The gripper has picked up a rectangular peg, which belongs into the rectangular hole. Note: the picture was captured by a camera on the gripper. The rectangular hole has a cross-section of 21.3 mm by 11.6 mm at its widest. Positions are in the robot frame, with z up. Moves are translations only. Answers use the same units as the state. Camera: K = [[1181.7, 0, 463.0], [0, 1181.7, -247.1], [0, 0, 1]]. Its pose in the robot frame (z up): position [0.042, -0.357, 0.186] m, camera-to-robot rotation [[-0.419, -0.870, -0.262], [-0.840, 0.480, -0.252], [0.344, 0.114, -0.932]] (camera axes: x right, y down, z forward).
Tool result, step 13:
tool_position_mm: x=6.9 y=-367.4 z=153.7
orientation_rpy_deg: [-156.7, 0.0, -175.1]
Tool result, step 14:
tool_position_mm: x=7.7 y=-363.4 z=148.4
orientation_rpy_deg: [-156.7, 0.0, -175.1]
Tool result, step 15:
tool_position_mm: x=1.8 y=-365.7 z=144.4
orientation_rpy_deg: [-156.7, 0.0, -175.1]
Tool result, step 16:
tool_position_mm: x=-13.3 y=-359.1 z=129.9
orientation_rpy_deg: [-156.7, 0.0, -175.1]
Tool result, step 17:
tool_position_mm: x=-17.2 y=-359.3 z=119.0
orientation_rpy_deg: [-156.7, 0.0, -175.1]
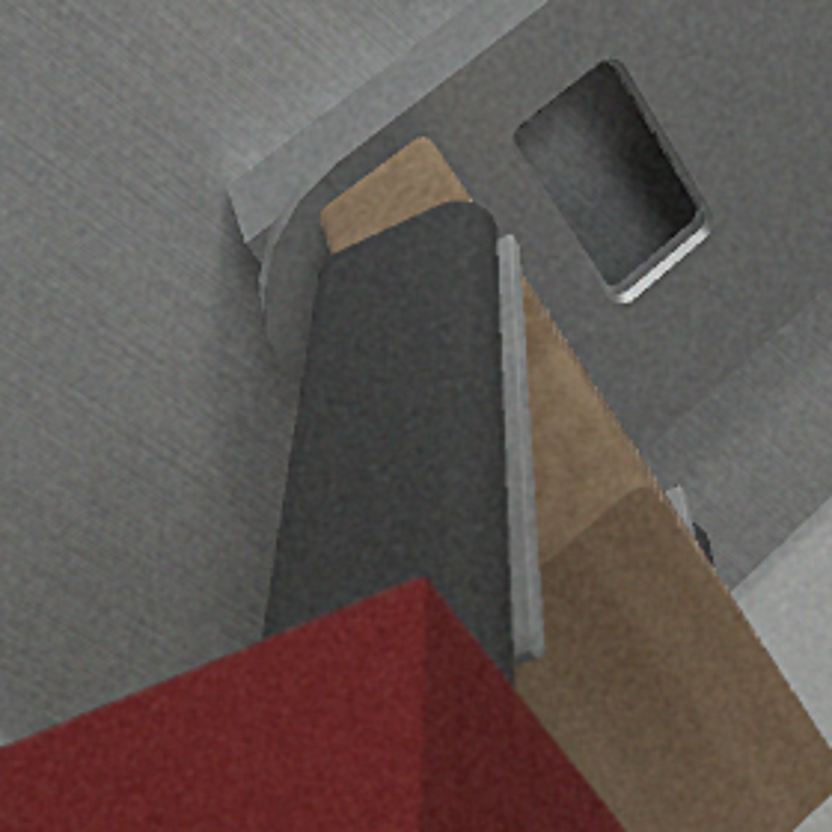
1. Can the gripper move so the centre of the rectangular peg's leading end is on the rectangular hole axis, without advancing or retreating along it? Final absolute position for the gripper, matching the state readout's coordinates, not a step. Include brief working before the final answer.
Now at x=-17.2 y=-359.3 z=119.0
Move by x=-6.9 y=-18.2 z=0.0
x: -17.2 - 6.9 = -24.1
y: -359.3 - 18.2 = -377.5
z: 119.0 + 0.0 = 119.0
Answer: x=-24.1 y=-377.5 z=119.0
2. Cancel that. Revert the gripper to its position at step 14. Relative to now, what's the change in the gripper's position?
x=24.9 y=-4.1 z=29.4
